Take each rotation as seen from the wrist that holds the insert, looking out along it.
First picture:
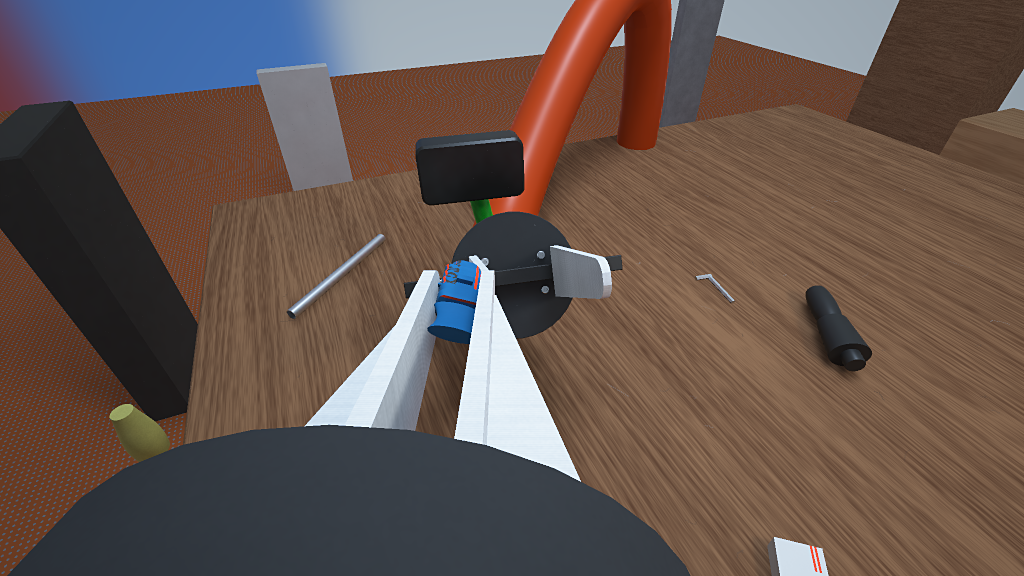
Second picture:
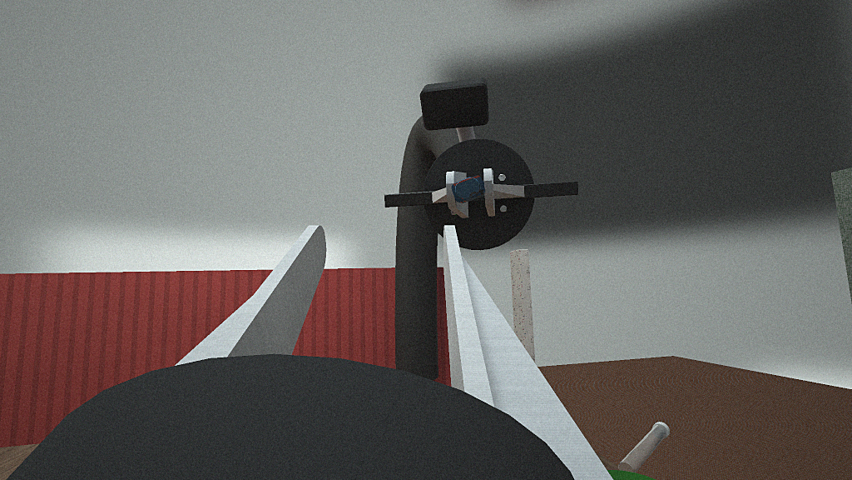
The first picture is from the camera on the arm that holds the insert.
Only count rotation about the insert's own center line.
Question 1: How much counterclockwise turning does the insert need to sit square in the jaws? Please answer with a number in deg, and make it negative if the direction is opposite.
16
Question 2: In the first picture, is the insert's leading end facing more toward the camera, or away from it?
away
